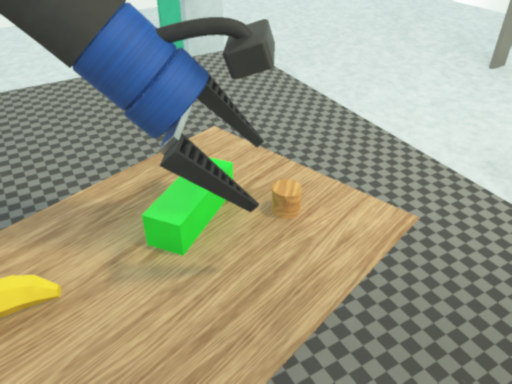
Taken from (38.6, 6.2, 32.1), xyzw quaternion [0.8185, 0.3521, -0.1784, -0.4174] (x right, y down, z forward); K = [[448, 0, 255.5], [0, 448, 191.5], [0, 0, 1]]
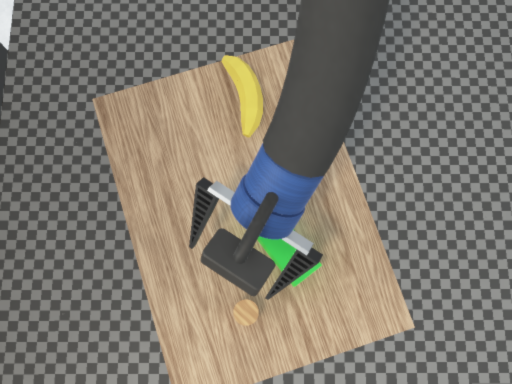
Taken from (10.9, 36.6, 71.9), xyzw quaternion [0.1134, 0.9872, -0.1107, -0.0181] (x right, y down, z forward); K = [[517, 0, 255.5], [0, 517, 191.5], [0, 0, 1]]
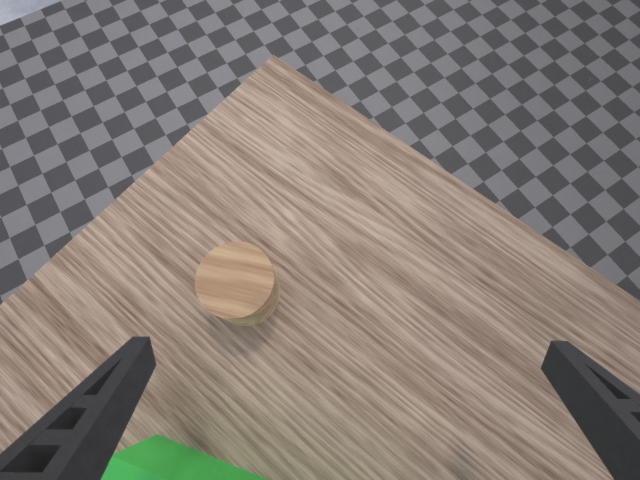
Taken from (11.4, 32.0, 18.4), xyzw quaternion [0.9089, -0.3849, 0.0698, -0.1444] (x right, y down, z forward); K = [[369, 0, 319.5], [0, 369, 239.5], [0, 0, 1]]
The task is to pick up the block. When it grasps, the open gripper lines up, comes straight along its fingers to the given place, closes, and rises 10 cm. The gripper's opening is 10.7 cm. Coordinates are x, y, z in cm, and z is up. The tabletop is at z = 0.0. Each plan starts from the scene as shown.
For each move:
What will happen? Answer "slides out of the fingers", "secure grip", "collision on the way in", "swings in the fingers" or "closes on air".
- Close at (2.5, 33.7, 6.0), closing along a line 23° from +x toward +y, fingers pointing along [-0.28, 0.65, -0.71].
closes on air
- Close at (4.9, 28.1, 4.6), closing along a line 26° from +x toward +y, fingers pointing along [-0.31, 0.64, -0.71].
closes on air
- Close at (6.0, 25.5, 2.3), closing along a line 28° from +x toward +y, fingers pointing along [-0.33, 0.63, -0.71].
secure grip
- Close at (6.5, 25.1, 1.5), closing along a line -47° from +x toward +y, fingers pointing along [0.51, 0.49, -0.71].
collision on the way in
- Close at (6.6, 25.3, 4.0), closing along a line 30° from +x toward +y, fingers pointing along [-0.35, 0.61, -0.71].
secure grip
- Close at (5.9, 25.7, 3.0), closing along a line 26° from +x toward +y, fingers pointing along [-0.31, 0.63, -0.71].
secure grip
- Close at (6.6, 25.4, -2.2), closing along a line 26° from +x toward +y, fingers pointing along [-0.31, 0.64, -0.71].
collision on the way in
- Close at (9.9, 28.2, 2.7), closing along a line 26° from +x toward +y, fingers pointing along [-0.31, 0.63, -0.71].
collision on the way in
